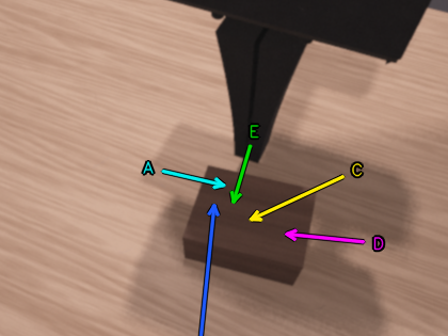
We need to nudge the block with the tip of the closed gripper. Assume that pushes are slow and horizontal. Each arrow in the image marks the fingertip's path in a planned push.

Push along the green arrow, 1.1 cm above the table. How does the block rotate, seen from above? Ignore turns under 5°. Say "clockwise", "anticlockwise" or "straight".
anticlockwise
